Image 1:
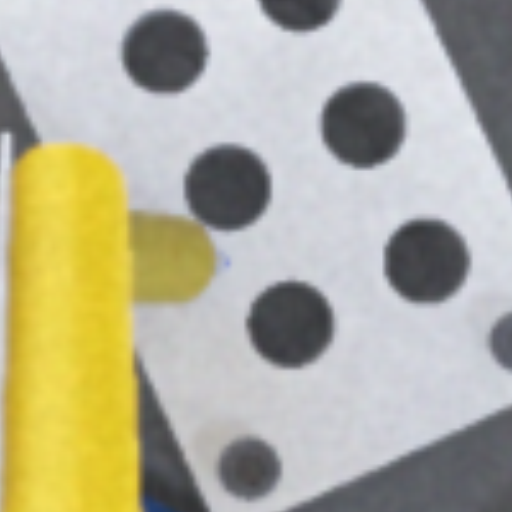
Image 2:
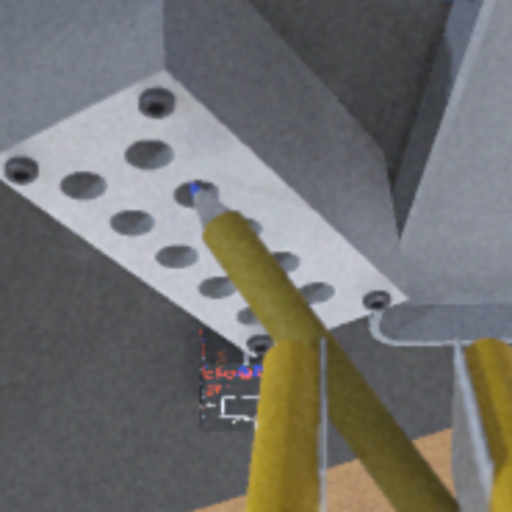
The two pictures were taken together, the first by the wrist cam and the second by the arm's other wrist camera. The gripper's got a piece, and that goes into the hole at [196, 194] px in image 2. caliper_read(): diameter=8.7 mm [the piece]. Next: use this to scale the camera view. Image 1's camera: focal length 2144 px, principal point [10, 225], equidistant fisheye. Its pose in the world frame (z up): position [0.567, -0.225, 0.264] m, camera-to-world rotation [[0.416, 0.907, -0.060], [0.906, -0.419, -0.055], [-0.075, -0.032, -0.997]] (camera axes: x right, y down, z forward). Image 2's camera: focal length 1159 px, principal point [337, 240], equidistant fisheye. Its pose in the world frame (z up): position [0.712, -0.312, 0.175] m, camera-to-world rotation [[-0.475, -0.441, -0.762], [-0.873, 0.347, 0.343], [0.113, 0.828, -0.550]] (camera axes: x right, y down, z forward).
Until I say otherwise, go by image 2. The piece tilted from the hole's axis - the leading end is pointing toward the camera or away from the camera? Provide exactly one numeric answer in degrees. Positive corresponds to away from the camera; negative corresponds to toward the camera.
3

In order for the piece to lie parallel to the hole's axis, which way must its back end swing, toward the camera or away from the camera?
away

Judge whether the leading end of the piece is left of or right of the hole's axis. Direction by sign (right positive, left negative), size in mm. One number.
-0.8

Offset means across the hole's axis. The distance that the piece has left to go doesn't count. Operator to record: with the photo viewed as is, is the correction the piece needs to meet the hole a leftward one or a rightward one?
Rightward

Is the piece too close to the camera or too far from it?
Too close

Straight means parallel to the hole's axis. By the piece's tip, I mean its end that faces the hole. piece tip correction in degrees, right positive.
26
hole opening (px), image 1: [227, 187]
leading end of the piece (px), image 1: [226, 263]
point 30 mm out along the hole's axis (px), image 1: [236, 171]
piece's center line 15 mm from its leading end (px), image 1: [160, 258]
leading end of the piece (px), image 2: [191, 184]
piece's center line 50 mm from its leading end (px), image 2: [338, 387]
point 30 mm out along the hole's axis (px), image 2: [204, 330]
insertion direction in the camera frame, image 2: [-0.11, -0.83, 0.55]
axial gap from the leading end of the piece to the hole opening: 3.3 mm
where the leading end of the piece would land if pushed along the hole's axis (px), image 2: [191, 170]
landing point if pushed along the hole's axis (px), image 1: [225, 263]

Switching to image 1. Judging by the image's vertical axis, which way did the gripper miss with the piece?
Down

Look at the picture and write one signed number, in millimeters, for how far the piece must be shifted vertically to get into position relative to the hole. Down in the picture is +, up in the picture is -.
-7.9 mm

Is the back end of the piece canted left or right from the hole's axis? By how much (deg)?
left, 26 degrees
